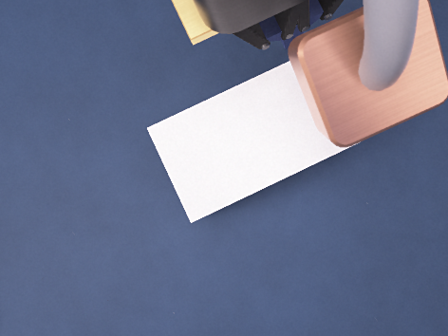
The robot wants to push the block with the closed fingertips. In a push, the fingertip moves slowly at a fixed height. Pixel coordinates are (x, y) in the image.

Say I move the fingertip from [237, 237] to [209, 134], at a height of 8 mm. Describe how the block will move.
It slides, and turns clockwise by about 35° (seen from above).
